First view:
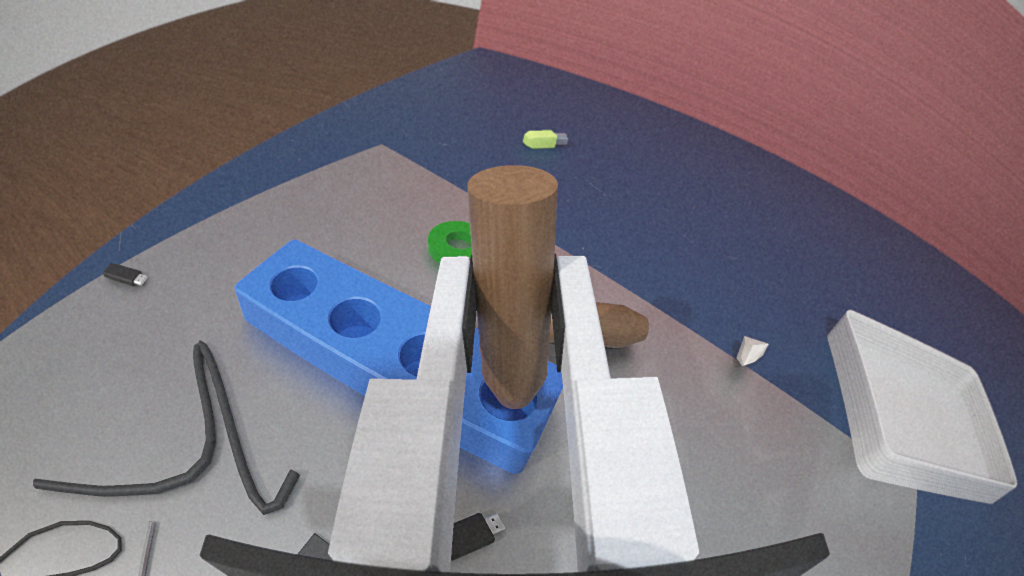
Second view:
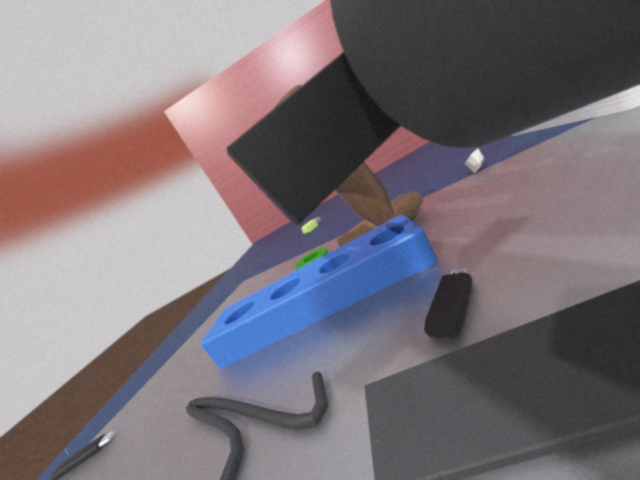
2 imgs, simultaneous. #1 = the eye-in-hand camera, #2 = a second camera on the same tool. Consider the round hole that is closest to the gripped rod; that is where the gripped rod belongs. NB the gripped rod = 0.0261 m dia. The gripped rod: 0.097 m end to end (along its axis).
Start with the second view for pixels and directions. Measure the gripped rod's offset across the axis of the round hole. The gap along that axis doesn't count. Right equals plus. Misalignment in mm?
4 mm
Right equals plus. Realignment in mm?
-4 mm
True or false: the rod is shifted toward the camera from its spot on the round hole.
True
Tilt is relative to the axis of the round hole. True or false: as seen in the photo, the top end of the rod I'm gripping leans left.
True
